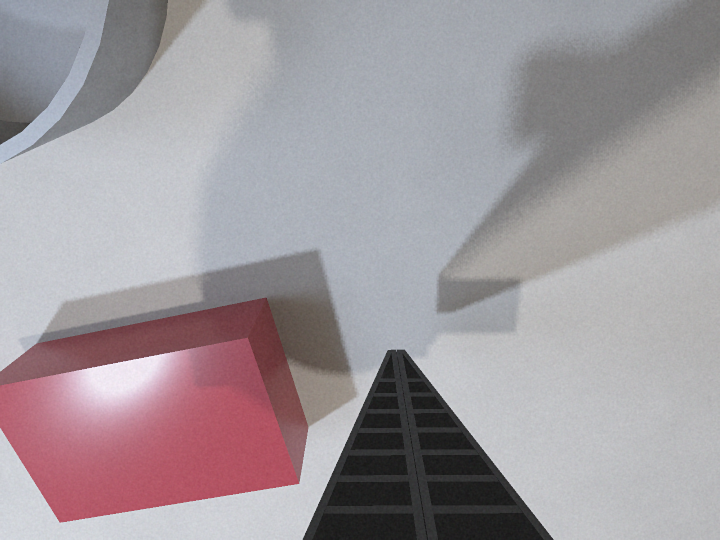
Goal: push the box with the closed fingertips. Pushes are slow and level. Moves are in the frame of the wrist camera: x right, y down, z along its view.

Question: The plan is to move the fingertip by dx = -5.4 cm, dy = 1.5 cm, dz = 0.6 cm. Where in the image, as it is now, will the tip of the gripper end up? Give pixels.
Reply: (244, 407)

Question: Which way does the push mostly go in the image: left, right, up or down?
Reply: left

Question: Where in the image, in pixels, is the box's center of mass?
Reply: (162, 410)

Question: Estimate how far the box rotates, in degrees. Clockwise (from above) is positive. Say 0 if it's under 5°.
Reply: 0
